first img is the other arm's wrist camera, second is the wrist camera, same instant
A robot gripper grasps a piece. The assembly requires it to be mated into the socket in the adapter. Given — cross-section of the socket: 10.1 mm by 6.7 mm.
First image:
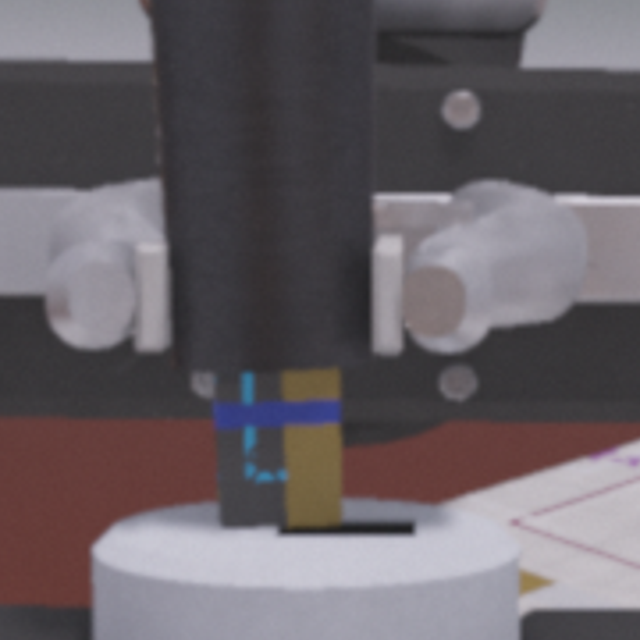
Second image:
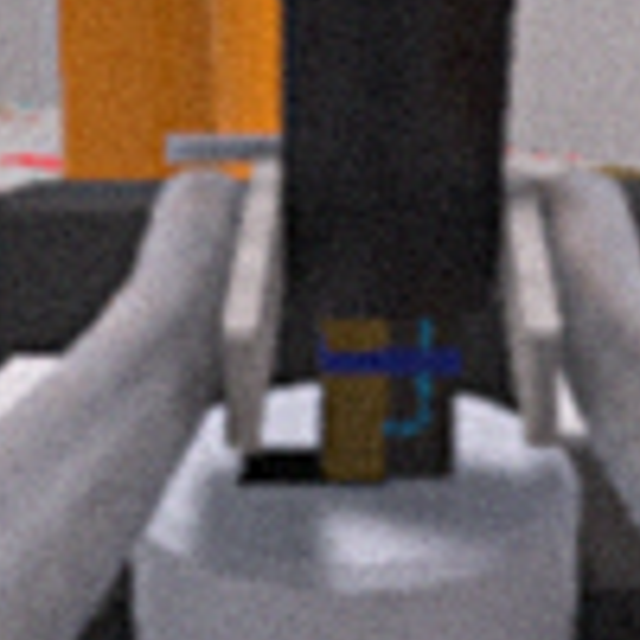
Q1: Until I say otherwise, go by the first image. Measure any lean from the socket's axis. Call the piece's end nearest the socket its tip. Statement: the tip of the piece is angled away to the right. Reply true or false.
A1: true
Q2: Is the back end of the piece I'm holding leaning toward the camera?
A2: Yes.
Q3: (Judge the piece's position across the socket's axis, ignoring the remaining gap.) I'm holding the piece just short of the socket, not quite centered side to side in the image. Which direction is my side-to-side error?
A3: Leftward.
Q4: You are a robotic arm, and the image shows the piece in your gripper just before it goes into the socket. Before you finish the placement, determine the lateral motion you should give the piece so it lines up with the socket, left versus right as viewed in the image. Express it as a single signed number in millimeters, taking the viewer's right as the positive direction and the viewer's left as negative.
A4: +5 mm
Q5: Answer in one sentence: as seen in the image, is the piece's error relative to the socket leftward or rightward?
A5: Its error is leftward.
